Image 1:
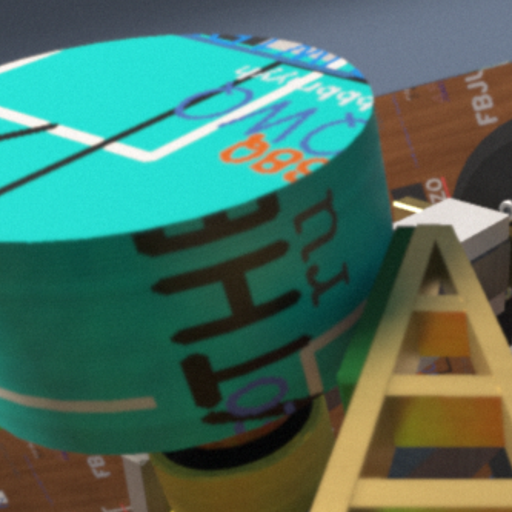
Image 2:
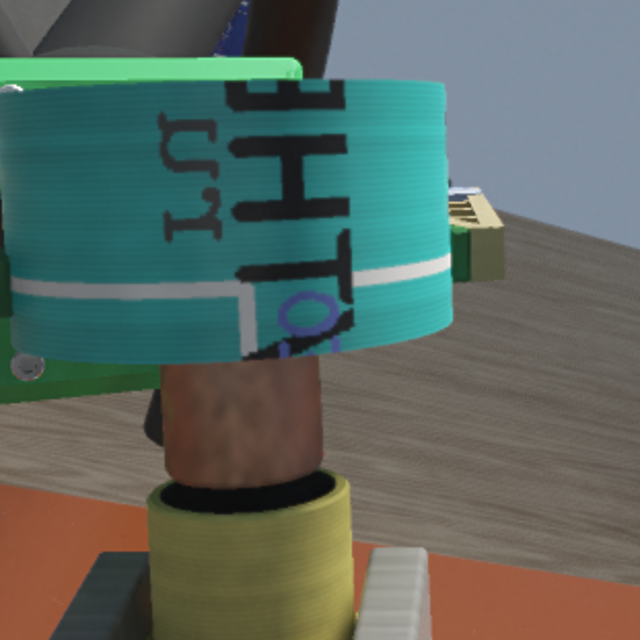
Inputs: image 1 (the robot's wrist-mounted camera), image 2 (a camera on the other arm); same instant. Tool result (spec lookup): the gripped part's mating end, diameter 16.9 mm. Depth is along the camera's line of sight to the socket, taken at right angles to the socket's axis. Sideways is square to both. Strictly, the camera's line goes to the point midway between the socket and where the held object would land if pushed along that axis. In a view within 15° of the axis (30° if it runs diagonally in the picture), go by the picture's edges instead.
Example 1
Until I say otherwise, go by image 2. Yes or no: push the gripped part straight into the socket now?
Yes. It's lined up and straight, so guide it straight in.
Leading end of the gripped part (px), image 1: (235, 401)
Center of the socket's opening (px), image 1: (236, 414)
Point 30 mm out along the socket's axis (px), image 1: (171, 220)
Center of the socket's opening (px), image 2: (248, 488)
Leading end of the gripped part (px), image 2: (245, 468)
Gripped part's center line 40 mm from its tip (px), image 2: (226, 95)
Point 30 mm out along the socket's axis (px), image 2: (235, 211)
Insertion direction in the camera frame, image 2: [0.03, 0.99, 0.11]
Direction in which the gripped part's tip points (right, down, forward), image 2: [0.03, 0.99, 0.10]
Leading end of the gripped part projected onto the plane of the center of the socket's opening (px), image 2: (246, 488)
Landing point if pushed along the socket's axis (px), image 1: (239, 414)
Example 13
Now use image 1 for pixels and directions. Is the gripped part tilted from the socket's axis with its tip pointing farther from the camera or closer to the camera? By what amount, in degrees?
Farther, 0.4 deg
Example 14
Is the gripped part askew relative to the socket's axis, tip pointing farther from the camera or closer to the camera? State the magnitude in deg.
Farther, 0.4 deg
